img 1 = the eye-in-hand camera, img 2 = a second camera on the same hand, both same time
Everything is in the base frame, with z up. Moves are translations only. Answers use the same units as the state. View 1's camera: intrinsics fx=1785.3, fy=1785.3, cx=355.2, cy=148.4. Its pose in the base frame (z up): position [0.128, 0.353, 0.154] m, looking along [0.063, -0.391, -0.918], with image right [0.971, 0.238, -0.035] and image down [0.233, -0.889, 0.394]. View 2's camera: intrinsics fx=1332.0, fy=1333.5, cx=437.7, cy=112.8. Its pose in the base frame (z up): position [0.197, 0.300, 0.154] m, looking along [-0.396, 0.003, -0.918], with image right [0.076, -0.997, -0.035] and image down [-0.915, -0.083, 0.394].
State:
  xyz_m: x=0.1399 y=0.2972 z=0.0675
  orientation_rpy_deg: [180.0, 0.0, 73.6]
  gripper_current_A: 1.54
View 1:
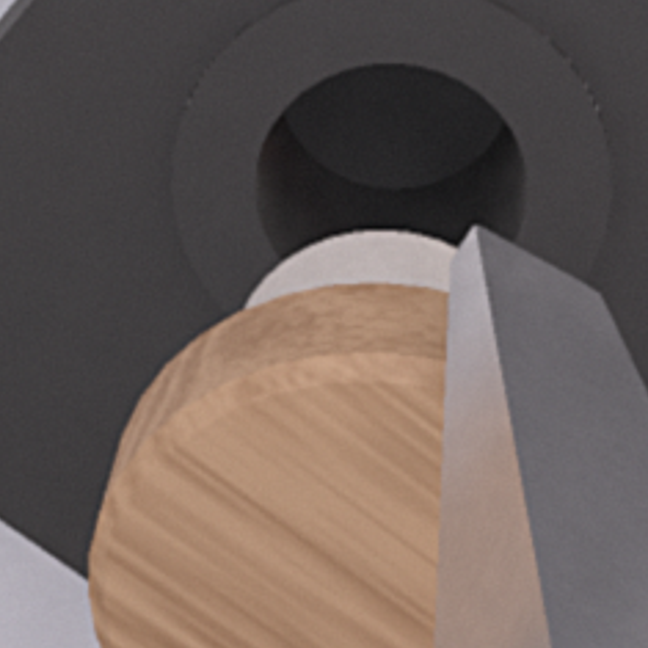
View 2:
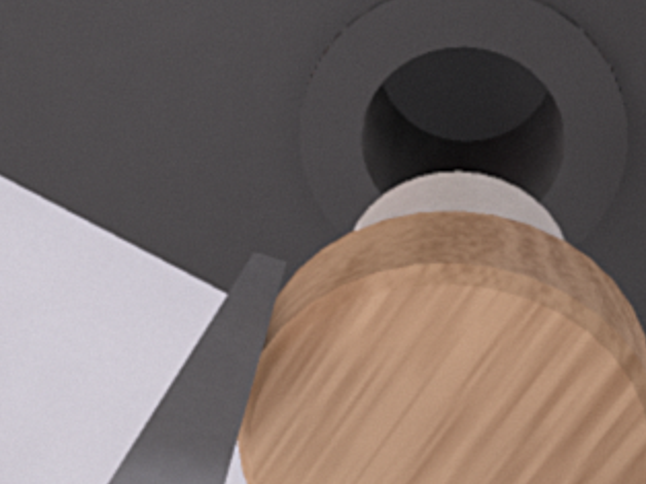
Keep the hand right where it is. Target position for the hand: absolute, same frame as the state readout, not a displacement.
x=0.1399 y=0.2972 z=0.0675
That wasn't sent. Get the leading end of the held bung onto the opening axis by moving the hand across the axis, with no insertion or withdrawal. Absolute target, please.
x=0.1399 y=0.2972 z=0.0675
